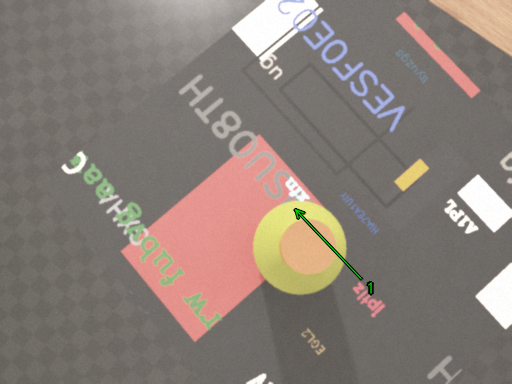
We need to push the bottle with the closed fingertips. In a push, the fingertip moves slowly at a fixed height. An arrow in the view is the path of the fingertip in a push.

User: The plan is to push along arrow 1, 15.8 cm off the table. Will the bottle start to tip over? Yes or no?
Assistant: Yes

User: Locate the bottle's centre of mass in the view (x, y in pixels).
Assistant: [293, 247]
